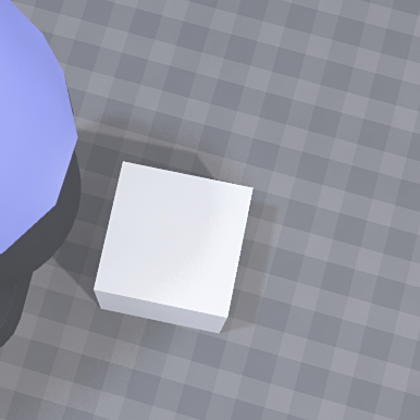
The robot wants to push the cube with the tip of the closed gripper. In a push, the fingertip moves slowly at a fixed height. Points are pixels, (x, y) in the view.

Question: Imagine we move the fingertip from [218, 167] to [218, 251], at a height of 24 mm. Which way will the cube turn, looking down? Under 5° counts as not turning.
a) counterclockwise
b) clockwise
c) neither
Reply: b
